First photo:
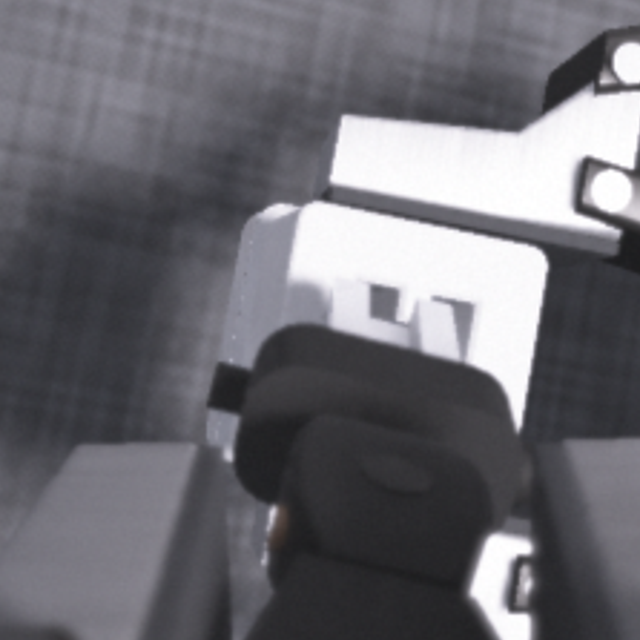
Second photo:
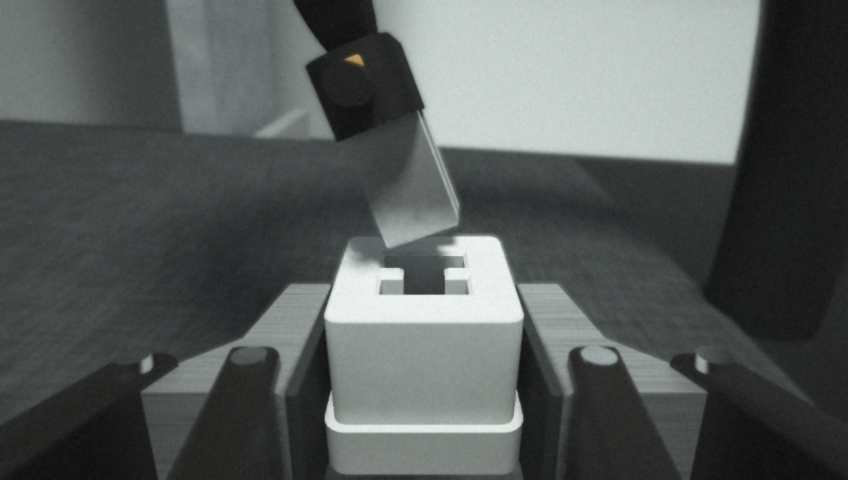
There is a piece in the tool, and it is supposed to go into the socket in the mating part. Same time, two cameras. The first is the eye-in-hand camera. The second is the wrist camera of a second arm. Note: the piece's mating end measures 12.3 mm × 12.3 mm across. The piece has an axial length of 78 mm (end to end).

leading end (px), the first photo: [377, 342]
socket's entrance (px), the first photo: [407, 354]
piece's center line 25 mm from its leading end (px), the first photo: [378, 437]
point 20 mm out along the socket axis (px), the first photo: [464, 356]
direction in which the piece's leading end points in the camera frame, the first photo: [-0.01, -0.30, 0.95]
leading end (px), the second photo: [426, 228]
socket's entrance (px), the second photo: [423, 271]
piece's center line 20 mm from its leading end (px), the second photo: [381, 115]
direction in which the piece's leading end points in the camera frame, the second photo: [0.36, 0.90, 0.22]
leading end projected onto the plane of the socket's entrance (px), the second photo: [426, 257]
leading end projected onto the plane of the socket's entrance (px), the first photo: [364, 342]
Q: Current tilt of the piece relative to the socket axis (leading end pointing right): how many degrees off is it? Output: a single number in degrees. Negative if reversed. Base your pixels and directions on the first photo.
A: 14
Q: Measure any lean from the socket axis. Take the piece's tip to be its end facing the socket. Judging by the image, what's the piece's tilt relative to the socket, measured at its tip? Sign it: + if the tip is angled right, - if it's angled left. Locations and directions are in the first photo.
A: 14°
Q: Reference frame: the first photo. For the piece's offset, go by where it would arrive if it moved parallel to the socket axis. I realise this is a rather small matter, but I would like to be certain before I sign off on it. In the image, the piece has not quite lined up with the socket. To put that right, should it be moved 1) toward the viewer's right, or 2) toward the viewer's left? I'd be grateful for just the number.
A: 1
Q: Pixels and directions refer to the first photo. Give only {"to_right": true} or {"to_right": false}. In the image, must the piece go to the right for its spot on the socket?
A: {"to_right": true}
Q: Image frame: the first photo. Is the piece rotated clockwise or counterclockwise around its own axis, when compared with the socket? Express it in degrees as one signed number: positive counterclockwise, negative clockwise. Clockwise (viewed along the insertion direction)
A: -3
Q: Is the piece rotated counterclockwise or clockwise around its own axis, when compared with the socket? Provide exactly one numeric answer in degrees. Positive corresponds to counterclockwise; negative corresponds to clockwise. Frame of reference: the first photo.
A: -3
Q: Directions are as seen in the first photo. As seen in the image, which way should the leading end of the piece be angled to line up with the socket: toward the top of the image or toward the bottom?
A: bottom
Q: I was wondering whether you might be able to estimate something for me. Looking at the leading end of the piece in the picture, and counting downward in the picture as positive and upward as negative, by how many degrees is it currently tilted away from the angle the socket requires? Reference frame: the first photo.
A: -19°
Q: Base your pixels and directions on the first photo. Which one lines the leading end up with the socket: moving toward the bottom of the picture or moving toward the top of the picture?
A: down
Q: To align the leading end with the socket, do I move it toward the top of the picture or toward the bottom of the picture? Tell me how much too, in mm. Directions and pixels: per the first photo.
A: 1.3 mm down
